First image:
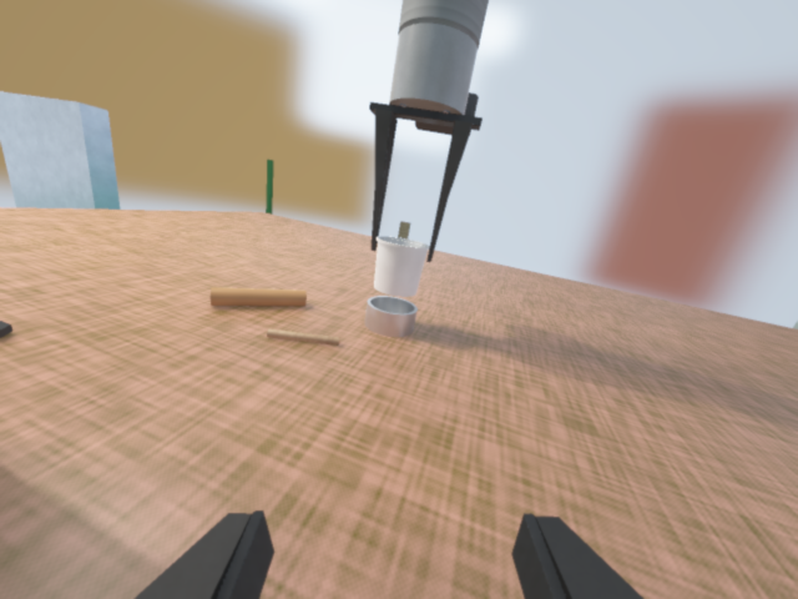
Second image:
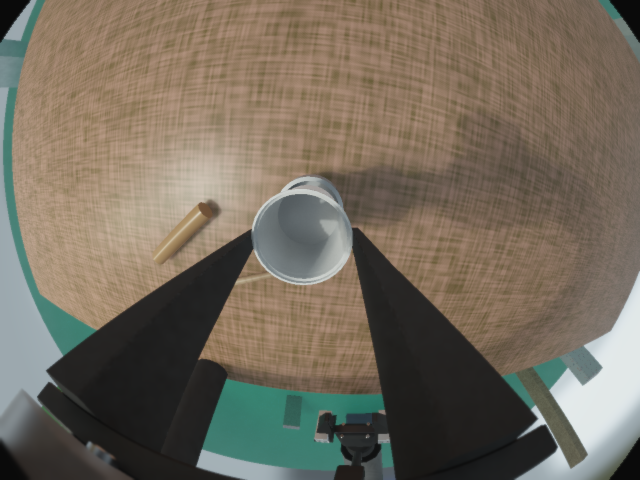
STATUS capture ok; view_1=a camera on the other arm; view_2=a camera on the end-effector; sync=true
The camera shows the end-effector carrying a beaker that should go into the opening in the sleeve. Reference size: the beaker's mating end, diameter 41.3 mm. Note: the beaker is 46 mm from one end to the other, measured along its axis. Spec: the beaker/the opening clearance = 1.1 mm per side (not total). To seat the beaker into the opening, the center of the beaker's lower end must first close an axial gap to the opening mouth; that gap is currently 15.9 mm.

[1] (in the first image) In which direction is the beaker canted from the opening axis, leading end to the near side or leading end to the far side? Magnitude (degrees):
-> 0°
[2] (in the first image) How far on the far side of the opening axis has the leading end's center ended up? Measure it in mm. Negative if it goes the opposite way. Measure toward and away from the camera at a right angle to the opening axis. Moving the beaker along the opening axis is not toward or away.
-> 0.0
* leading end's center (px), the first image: (395, 289)
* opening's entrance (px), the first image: (392, 304)
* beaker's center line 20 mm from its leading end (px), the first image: (398, 269)
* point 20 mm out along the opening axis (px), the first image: (396, 285)
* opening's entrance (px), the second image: (309, 210)
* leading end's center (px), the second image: (307, 216)
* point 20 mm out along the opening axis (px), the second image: (307, 217)
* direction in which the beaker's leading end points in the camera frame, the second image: [0.02, -0.35, 0.94]
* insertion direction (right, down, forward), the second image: [0.02, -0.35, 0.94]
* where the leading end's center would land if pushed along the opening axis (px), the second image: (309, 210)
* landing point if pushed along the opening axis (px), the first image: (392, 304)
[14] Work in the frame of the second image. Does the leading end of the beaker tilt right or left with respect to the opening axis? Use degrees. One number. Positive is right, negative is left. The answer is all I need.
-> 0
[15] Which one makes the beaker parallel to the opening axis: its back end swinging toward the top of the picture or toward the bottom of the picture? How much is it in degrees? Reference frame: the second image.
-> 0°
